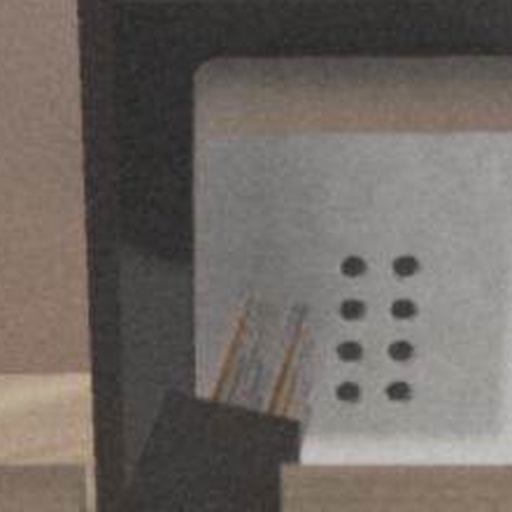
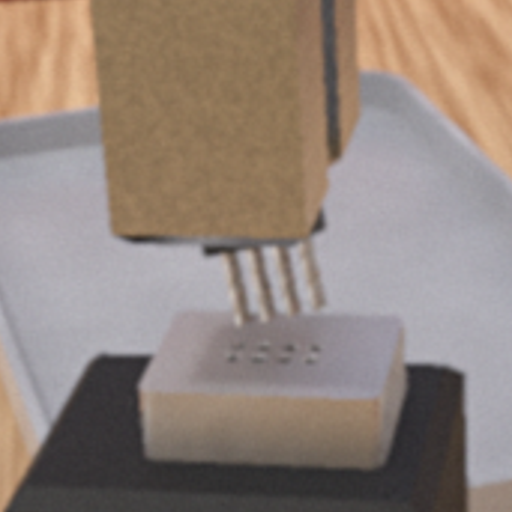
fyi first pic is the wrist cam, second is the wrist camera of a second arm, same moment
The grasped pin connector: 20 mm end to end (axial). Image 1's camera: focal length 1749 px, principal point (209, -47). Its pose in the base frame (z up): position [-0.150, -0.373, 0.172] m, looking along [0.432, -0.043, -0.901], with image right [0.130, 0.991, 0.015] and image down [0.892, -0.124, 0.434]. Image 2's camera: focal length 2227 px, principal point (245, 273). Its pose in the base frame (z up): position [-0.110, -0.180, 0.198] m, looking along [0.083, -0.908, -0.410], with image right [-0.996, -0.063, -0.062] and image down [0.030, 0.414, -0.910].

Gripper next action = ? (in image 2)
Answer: Swing the grasped pin connector's back end 9° right and 20° towards the camera, pivoting on its tip. Shift the grasped pin connector 1.0 mm left and 4.8 mm towards the camera. Then slide it straight in.

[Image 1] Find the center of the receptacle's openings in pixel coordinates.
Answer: (376, 332)

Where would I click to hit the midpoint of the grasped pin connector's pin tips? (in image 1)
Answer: (278, 354)

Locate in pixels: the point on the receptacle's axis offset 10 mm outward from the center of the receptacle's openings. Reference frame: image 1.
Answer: (399, 475)

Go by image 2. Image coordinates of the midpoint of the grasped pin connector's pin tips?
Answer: (282, 316)

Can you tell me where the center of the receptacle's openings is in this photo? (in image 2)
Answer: (274, 352)

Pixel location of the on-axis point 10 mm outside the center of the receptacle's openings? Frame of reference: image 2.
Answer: (268, 257)

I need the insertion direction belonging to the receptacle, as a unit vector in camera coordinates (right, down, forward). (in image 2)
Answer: [0.06, 0.91, 0.41]

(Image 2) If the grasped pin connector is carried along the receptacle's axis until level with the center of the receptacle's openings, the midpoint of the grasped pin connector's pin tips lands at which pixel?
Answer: (283, 330)

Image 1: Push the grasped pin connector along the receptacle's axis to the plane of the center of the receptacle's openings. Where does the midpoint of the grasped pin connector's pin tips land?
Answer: (277, 333)
